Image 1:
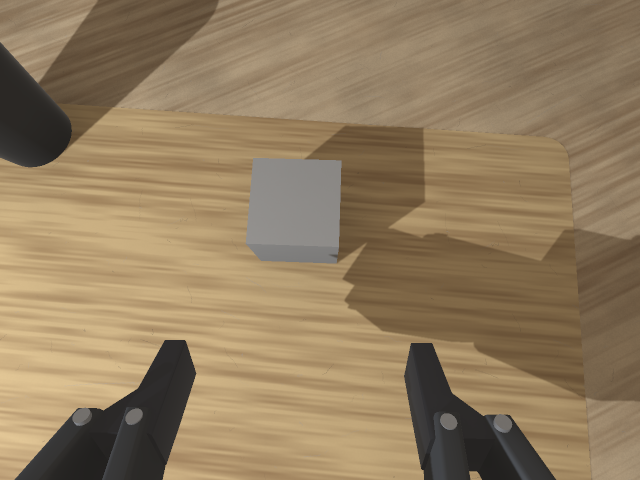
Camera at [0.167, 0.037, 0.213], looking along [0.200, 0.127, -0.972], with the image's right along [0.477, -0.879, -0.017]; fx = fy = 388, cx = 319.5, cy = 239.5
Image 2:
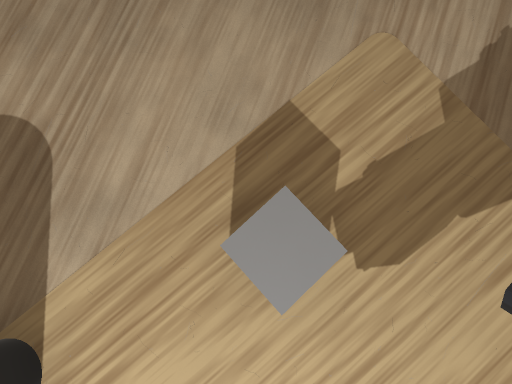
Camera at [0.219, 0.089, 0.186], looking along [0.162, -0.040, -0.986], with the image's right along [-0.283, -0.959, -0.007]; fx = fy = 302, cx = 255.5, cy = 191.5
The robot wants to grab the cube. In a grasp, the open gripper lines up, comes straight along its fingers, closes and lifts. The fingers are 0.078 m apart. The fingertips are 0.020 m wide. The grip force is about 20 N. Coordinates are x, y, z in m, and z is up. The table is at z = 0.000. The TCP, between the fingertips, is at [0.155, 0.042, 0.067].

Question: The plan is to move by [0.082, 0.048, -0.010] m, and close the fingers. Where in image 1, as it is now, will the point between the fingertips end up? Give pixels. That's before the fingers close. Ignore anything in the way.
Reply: [296, 134]

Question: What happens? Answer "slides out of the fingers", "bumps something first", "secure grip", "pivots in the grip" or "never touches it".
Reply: never touches it
